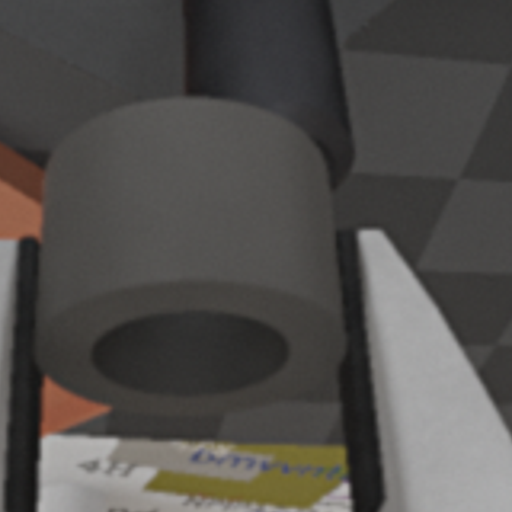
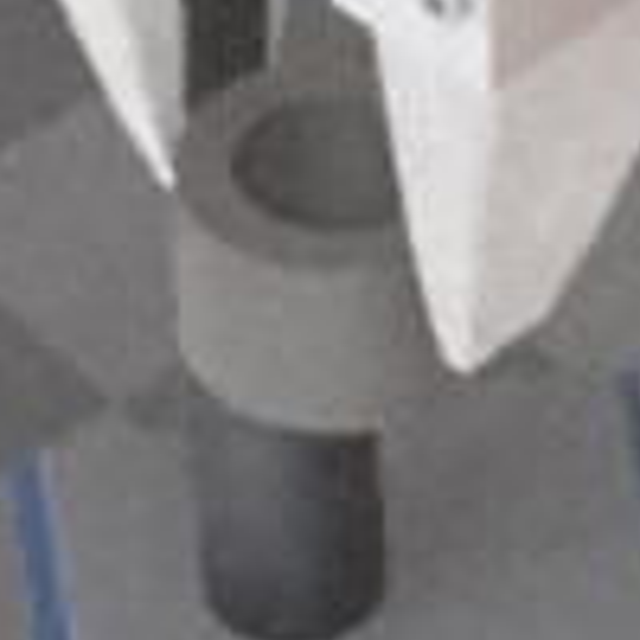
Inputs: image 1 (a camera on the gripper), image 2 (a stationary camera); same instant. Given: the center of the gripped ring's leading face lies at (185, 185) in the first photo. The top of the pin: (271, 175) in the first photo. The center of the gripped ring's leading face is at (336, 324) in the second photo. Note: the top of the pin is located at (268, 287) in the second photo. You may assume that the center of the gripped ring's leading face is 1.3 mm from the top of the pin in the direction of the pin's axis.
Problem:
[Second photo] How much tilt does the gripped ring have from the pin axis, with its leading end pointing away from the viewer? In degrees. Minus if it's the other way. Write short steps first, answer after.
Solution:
If it were straight, the gripped ring would be seen about 44° from end-on
It's seen about 47° from end-on
Its tail end leans 47 - 44 = 3° away from the viewer, so its leading end points toward the viewer
=> -3

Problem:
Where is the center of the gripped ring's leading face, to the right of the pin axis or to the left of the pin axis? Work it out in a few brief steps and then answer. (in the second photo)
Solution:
Leading end at (336, 324), pin at (268, 287)
Gap along the axis ≈ 1.3 mm
Pushed straight on, it lands at (337, 334)
Its miss has a component of 64.2 px to the right
Scale that way ≈ 11.07 px/mm
Offset = 64.2 / 11.07 = 5.8 mm
=> Right

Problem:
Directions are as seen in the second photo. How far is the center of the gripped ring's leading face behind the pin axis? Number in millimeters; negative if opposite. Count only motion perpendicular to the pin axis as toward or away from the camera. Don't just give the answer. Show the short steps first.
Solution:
The second photo: leading end at (336, 324), pin at (268, 287)
The first photo: leading end at (185, 185), pin at (271, 175)
Let g be the gap along the axis, d the offset away from the second photo's camera, and s the offset to the right in the second photo
s ≈ 5.8 mm
In the second photo it looks -3.9 mm out along the axis: 0.7 g + 0.72 d - 0.01 s = -3.9
In the first photo it looks -8.8 mm across the axis (right is positive): 0.66 d - 0.75 s = -8.8
Solving: g = 1.4 mm, d = -6.7 mm
=> -6.7
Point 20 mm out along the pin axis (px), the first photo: (285, 343)
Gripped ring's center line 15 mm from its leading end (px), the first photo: (189, 316)
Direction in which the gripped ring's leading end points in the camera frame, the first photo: [-0.03, -0.79, 0.61]
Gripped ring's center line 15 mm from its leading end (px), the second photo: (335, 199)
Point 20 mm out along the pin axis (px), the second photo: (254, 130)
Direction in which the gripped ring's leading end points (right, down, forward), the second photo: [-0.04, 0.74, 0.67]
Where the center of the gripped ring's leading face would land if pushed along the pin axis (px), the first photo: (185, 175)
